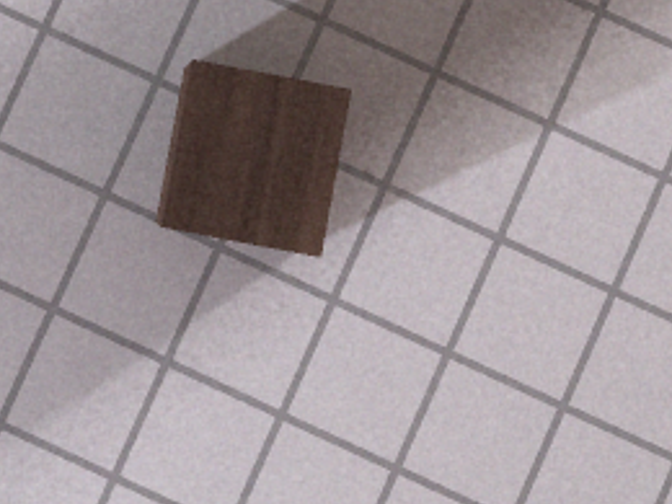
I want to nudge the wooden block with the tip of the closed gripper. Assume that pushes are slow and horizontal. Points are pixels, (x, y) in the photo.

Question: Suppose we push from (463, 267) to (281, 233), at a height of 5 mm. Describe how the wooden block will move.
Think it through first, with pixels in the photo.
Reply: In the photo, it goes mostly left.
The center of mass is at (249, 158). Projected to the push's height, it's at (244, 158).
The push's line passes below the center of mass.
Pushing left, below the center of mass, turns it clockwise.
Answer: It slides, and turns clockwise by about 35° (seen from above).
